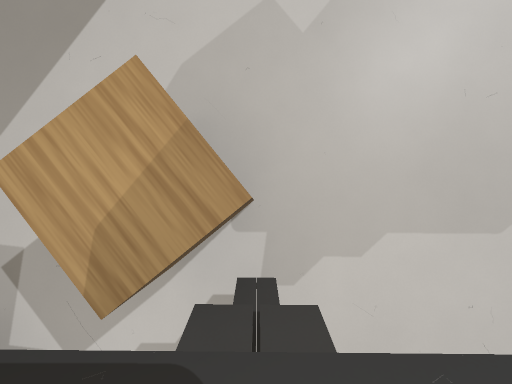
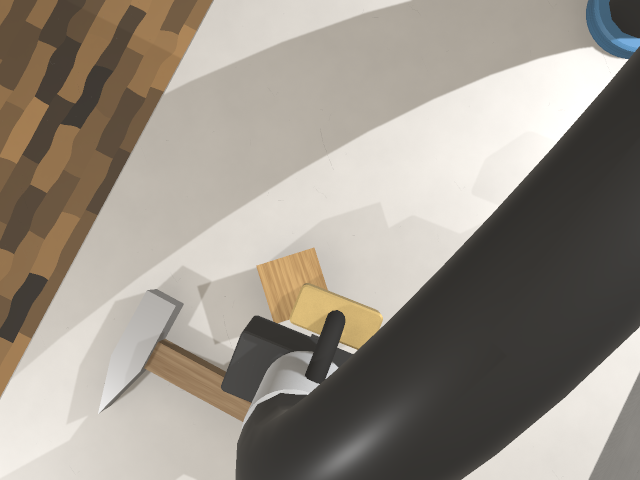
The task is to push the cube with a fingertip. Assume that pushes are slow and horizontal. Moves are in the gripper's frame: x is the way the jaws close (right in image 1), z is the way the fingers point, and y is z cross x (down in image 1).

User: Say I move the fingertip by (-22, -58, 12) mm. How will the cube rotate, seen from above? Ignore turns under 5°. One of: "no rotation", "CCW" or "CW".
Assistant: CCW

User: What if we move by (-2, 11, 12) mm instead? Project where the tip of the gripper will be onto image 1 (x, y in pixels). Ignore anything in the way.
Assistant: (251, 304)

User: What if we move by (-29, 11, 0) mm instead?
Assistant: (192, 322)

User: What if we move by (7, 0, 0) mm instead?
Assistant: (272, 299)

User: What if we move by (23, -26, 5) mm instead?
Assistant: (309, 240)

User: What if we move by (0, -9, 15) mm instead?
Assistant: (256, 264)

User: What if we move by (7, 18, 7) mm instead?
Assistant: (269, 323)
